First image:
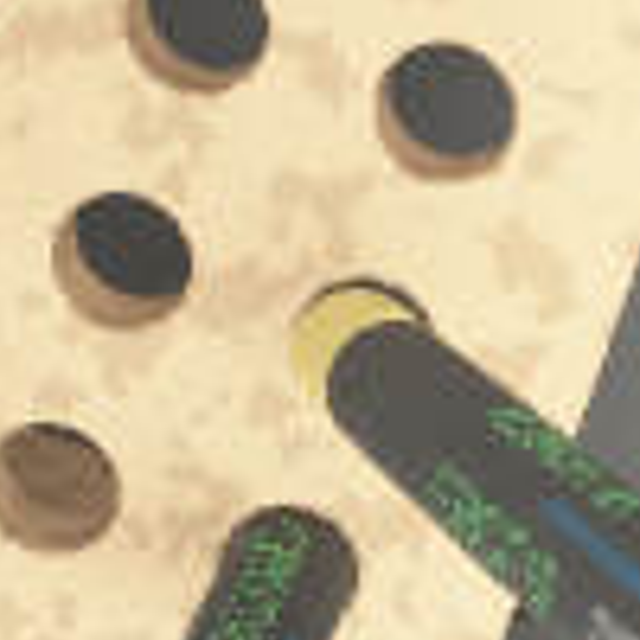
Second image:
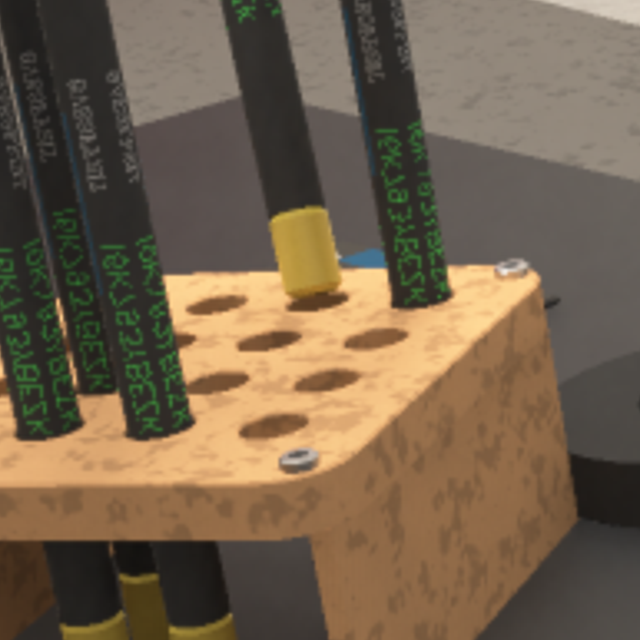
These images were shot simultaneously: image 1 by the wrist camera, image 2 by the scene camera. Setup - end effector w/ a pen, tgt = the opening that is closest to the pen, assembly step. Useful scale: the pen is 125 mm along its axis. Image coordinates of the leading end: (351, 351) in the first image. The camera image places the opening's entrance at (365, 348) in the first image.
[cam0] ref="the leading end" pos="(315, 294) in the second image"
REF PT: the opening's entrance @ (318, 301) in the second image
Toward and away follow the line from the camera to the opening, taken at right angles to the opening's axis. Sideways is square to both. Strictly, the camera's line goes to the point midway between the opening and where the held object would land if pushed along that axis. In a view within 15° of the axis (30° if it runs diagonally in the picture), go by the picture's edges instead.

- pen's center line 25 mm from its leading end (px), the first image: (439, 427)
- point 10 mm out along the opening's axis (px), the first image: (344, 391)
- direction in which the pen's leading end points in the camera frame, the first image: [-0.34, -0.24, 0.91]
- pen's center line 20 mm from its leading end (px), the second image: (286, 162)
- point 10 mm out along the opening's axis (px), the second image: (306, 237)
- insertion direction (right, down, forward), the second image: [0.13, 0.93, 0.34]
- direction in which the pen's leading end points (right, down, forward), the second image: [0.22, 0.98, 0.00]
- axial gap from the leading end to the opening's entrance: 1.3 mm
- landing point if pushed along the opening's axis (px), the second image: (316, 302)
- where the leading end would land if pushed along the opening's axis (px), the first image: (354, 346)
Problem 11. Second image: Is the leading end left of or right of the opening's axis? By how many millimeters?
0.2 mm left
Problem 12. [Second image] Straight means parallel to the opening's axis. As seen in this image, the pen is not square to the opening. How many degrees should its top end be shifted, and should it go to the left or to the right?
2.0 degrees, to the right
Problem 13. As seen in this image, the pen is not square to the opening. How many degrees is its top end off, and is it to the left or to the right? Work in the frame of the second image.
2.0 degrees, to the left
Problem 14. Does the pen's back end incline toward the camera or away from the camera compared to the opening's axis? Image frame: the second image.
away
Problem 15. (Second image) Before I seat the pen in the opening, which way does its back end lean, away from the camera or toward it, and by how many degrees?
Away from the camera, by 20.3 degrees.
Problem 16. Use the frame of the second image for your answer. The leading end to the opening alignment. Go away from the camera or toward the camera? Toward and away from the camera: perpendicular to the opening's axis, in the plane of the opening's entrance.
away
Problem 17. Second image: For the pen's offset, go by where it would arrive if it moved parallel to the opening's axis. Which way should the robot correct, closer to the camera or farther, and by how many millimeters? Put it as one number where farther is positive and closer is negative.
+0.7 mm
